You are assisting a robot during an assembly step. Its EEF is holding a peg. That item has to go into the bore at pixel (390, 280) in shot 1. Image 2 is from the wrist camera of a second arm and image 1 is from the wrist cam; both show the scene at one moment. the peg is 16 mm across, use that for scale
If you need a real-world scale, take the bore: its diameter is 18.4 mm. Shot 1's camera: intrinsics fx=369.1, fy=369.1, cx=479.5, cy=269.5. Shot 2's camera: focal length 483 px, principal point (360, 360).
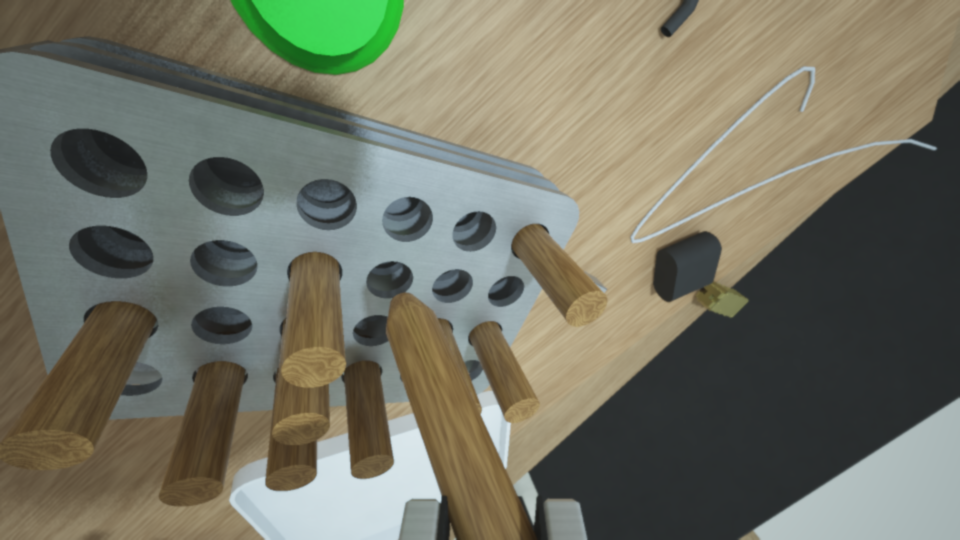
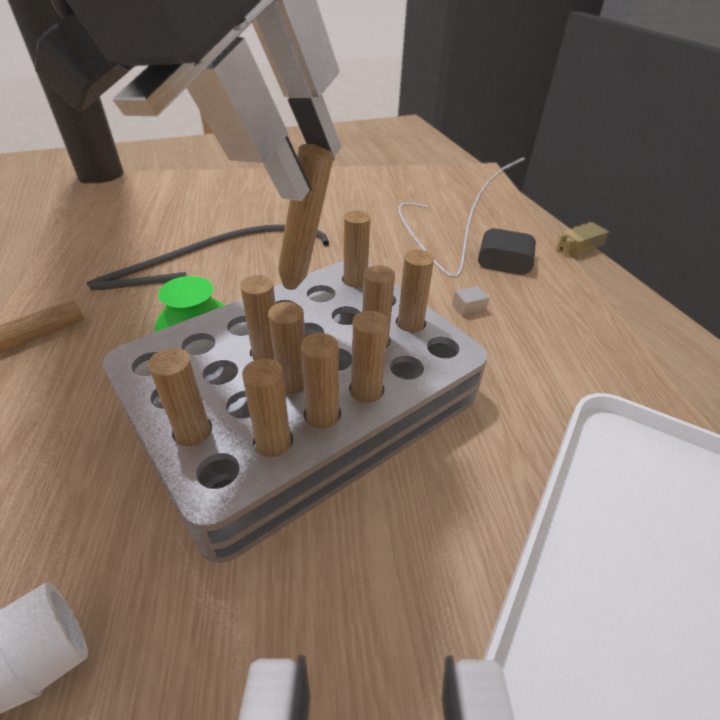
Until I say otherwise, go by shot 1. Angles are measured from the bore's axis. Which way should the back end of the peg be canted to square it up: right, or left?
It should be canted left.
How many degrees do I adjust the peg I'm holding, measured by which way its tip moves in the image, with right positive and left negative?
5.3°
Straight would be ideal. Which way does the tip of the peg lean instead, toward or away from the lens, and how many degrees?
Toward the lens, 12.2°
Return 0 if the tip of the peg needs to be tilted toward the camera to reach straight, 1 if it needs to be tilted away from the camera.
1
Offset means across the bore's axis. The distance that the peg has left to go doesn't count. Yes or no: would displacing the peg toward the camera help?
No
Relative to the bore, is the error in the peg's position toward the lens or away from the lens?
Toward the lens
